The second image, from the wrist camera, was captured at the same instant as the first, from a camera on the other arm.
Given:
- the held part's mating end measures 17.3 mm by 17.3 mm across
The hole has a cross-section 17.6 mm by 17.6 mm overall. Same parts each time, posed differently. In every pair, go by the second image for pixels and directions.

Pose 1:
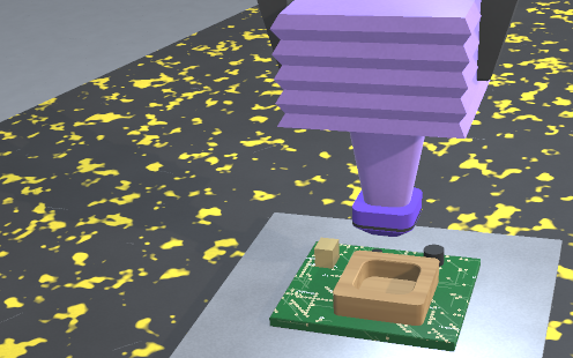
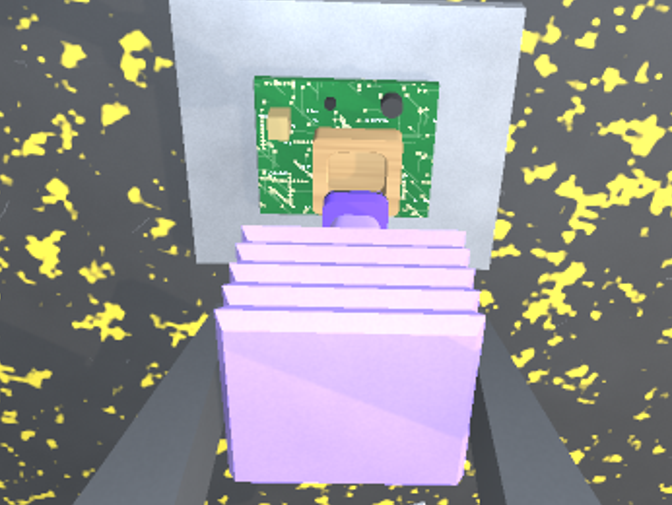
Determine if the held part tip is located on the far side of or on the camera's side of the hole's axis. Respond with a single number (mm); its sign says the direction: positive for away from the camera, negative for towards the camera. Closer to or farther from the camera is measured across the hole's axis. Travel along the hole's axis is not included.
0.1

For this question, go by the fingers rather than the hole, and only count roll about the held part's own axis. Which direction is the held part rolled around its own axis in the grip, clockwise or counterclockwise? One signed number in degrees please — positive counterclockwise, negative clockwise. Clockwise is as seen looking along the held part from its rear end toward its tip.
0
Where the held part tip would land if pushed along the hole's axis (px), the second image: (356, 178)

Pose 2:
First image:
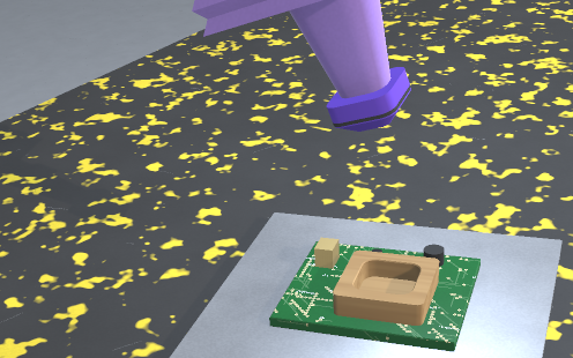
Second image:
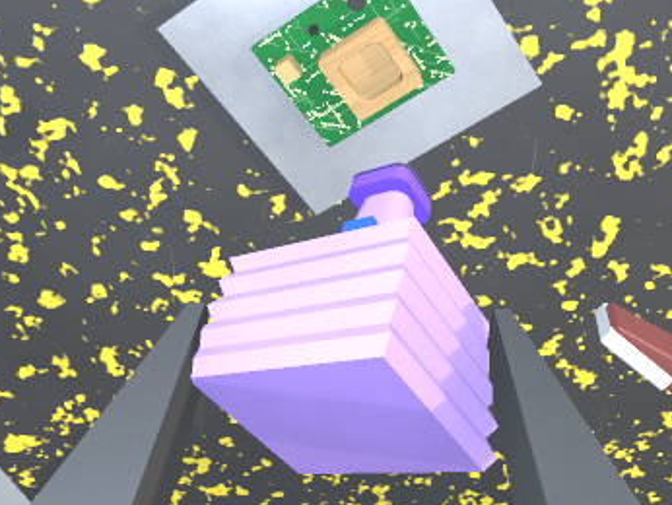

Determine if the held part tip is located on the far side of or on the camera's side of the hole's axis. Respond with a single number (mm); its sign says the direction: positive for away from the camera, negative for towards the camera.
10.0

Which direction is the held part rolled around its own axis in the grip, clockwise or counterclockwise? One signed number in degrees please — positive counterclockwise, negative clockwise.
32
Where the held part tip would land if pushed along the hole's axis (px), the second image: (389, 99)
